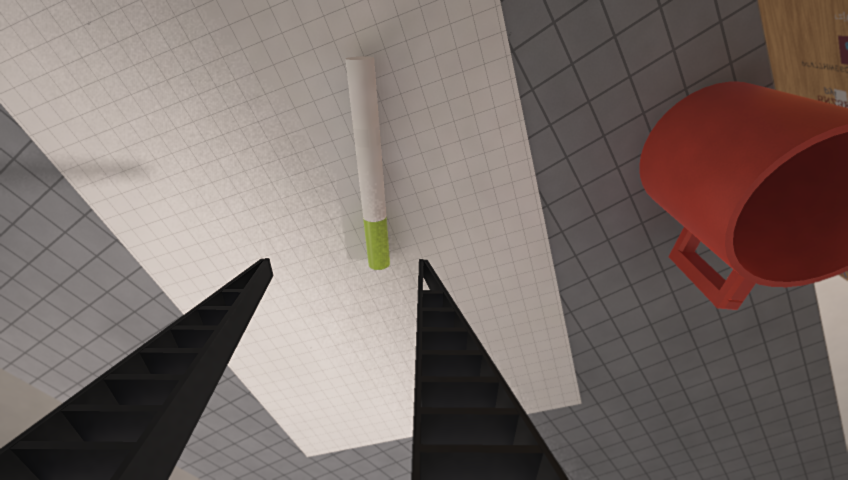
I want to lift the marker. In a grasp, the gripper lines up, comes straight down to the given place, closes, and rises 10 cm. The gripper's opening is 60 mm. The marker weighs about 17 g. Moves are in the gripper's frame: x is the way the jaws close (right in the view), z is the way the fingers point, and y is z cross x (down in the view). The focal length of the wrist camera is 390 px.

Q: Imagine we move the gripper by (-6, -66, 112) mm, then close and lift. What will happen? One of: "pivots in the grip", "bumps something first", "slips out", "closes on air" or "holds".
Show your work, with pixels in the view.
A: Open fingertips: (306, 55) and (412, 56)
Their height above the table: 5 mm
Way in: clear.
The fingers overlap it by 11 mm from their tips.
Width at the pads: 15 mm
Once gripped, the pads press on it head-on.
Weight: about 17 g
Center of mass: (371, 176), 70 mm horizontally from the middle of where it's gripped
The pads can hold that.
Answer: holds

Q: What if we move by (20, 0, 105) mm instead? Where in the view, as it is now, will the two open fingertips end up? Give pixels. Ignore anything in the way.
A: (359, 171) and (454, 172)

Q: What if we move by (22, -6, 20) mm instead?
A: (334, 229) and (469, 230)
